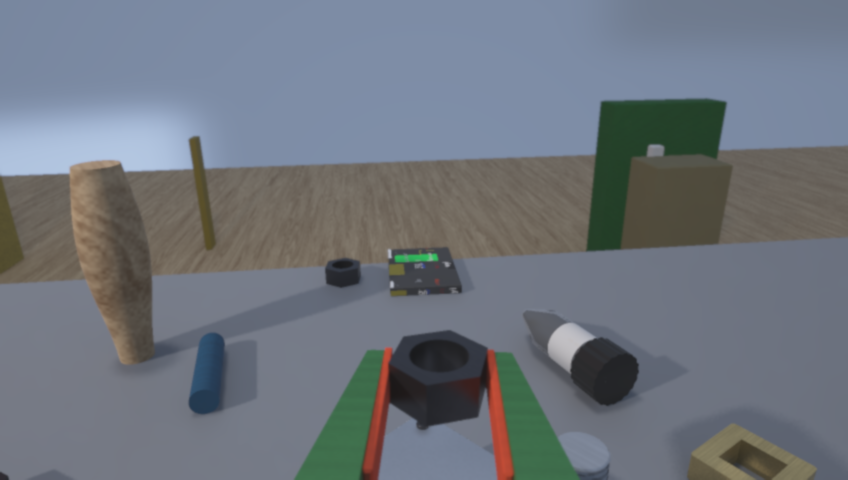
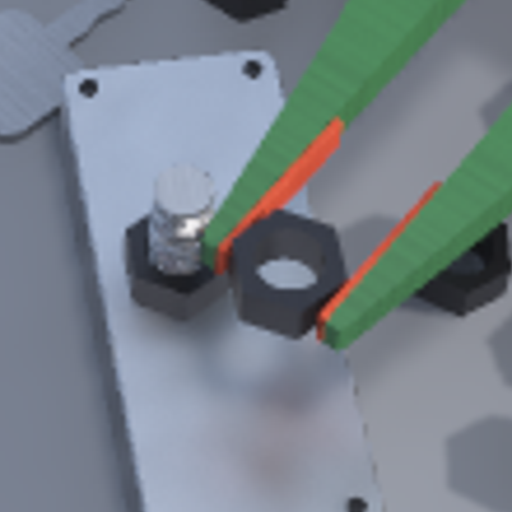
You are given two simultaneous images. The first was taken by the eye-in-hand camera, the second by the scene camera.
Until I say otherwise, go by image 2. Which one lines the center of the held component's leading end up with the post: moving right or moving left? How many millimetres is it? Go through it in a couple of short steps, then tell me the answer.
Bottom at (284, 289), post at (184, 189)
Gap along the axis ≈ 6.2 mm
Pushed straight on, it lands at (281, 306)
Its miss has a component of 112.1 px right
Scale that way ≈ 5.39 px/mm
Offset = 112.1 / 5.39 = 20.8 mm
So: left, 20.8 mm

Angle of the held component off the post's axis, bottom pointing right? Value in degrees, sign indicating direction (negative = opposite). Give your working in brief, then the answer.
Bottom at (284, 289)
10 mm back along its center line: (289, 259)
If it were straight, that would be at (289, 260)
The difference has a component of 0.5 px left
At about 5.6 px/mm, that's 0.5 / 5.6 = 0.1 mm
Its back end leans asin(0.1 / 10) = 1° that way, so its bottom points right
So: +1

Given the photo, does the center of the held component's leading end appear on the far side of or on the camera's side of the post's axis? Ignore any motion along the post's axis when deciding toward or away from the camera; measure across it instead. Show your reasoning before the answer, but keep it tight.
Image 2: bottom at (284, 289), post at (184, 189)
Image 1: bottom at (438, 395), post at (581, 449)
Let g be the gap along the axis, d the offset away from image 2's camera, and s the offset to the right in image 2
s ≈ 20.8 mm
In image 2 it looks -16.0 mm out along the axis: 0.55 g + 0.84 d - 0.03 s = -16.0
In image 1 it looks 4.8 mm out along the axis: 0.77 g - 0.43 d - 0.47 s = 4.8
Solving: g = 6.4 mm, d = -22.5 mm
So: camera's side

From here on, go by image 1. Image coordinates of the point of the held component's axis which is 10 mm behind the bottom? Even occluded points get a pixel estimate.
(439, 355)

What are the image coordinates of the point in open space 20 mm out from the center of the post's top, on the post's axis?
(590, 365)

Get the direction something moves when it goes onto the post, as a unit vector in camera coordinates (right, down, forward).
[0.01, 0.94, 0.34]

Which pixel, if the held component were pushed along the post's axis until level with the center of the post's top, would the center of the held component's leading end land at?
(438, 418)
